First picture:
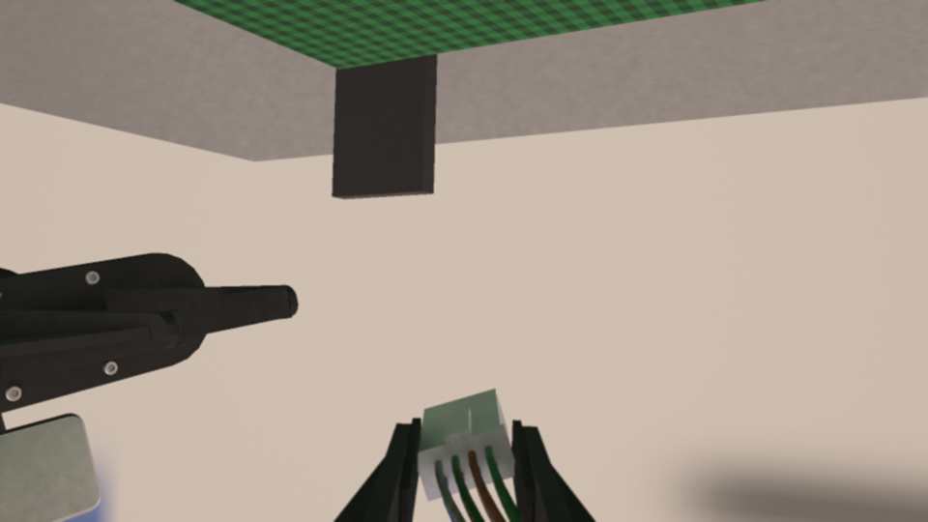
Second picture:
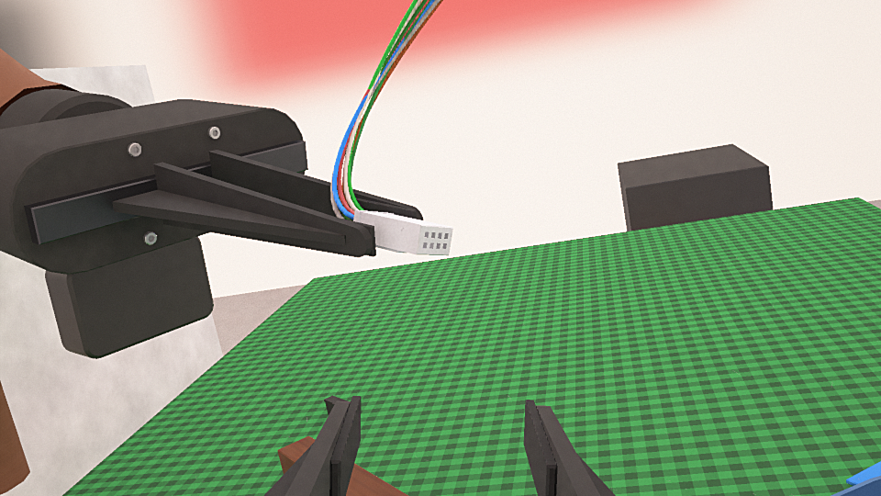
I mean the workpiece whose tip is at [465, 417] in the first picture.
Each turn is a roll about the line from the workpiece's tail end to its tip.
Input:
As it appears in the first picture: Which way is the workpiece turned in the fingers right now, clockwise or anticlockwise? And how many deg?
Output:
18 degrees anticlockwise
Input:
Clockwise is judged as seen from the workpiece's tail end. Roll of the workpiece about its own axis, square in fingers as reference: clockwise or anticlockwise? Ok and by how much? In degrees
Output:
18 degrees anticlockwise
